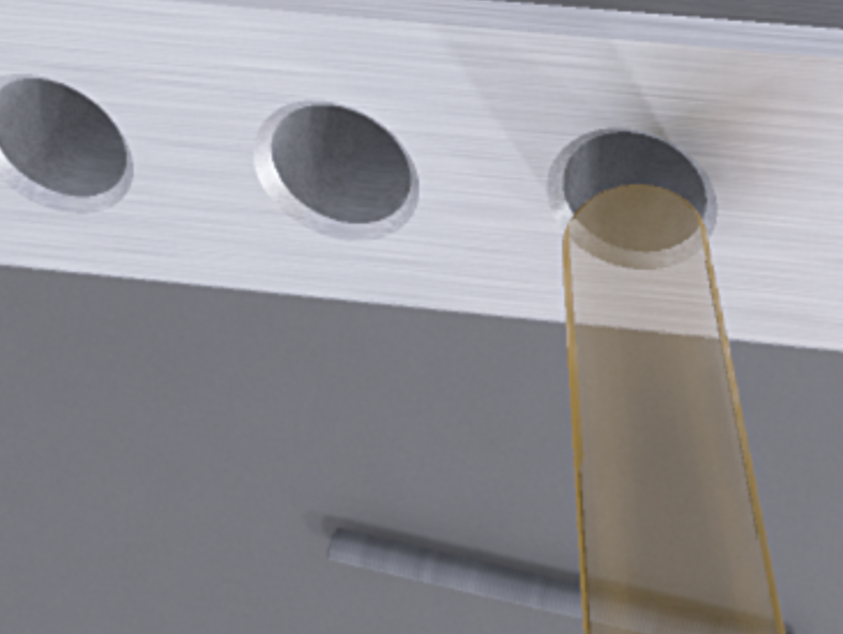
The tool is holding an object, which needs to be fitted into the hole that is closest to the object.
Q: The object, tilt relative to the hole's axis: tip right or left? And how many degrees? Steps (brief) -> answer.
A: Tip at (634, 241)
30 mm back along its center line: (663, 474)
If it were straight, that would be at (544, 496)
The difference has a component of 103.9 px right
At about 14.34 px/mm, that's 103.9 / 14.34 = 7.2 mm
Its tail end leans asin(7.2 / 30) = 14° that way, so its tip points left
Answer: 14° left
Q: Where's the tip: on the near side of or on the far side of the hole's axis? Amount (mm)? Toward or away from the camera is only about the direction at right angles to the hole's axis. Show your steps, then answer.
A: Tip at (634, 241), hole at (631, 201)
Gap along the axis ≈ 5.6 mm
Pushed straight in, it lands at (648, 202)
Its miss has a component of 4.3 px to the near side
Scale that way ≈ 9.04 px/mm
Offset = 4.3 / 9.04 = 0.5 mm
Answer: 0.5 mm to the near side
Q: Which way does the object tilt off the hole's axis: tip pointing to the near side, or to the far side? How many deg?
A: 9° to the far side
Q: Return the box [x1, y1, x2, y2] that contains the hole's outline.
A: [559, 139, 703, 259]
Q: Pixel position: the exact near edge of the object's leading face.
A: (651, 186)
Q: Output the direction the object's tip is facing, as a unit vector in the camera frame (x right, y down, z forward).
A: [-0.14, -0.55, 0.83]
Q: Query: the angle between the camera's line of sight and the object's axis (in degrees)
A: 33
